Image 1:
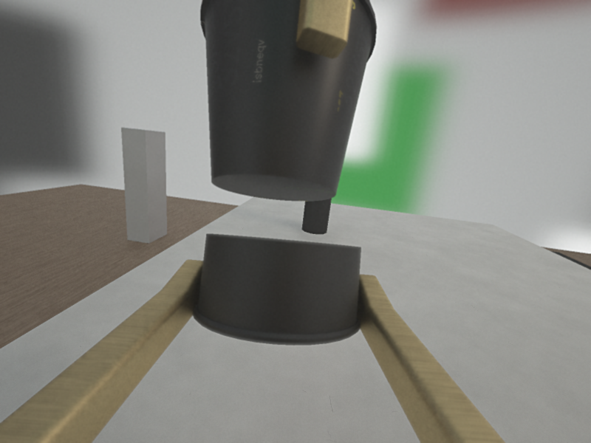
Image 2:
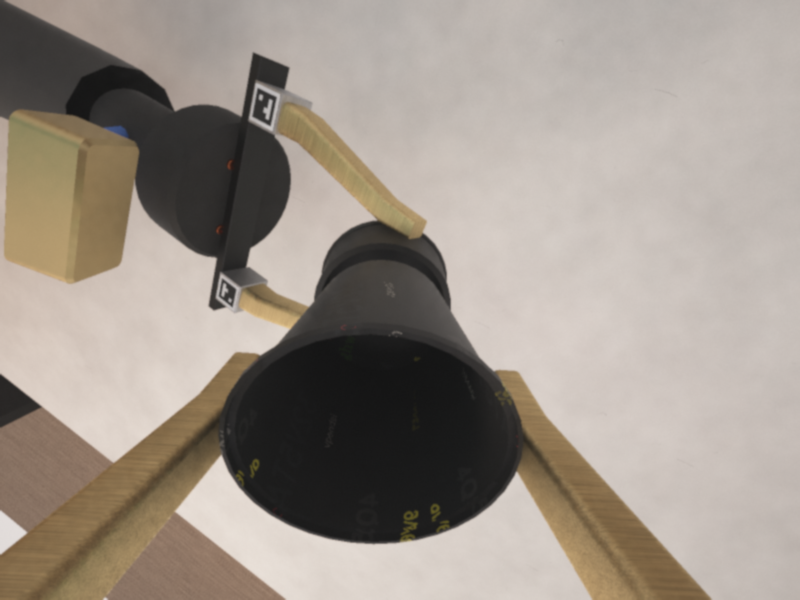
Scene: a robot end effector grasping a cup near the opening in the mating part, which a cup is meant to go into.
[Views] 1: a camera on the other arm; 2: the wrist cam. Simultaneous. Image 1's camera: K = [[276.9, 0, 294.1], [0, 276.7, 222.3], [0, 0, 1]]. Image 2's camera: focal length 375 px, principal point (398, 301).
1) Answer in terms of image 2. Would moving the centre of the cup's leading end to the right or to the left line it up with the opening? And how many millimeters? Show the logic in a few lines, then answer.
Leading end at (382, 319), opening at (382, 308)
Gap along the axis ≈ 17.7 mm
Pushed straight in, it lands at (383, 296)
Its miss has a component of 0.2 px to the right
Scale that way ≈ 2.54 px/mm
Offset = 0.2 / 2.54 = 0.1 mm
=> left, 0.1 mm
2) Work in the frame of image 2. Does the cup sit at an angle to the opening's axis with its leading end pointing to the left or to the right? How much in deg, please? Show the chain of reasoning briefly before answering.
Leading end at (382, 319)
50 mm back along its center line: (374, 428)
If it were straight, that would be at (374, 428)
The difference has a component of 0.8 px to the left
At about 4.35 px/mm, that's 0.8 / 4.35 = 0.2 mm
Its tail end leans asin(0.2 / 50) = 0° that way
=> 0 deg
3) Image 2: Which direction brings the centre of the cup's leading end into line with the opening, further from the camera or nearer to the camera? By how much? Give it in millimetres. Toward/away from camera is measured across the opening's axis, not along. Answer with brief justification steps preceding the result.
Image 2: leading end at (382, 319), opening at (382, 308)
Image 1: leading end at (274, 190), opening at (284, 240)
Let g be the gap along the axis, d the offset away from image 2's camera, and s the offset to the right in image 2
s ≈ 0.1 mm
In image 2 it looks 3.7 mm out along the axis: 0.48 g + 0.88 d = 3.7
In image 1 it looks 17.7 mm out along the axis: 1.0 g - 0.01 s = 17.7
Solving: g = 17.7 mm, d = -5.5 mm
=> further, 5.5 mm
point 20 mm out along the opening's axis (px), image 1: (289, 186)
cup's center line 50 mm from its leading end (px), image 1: (287, 59)
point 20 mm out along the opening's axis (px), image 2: (380, 335)
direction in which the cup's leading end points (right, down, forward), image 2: [0.00, -0.46, 0.89]
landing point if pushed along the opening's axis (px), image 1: (269, 239)
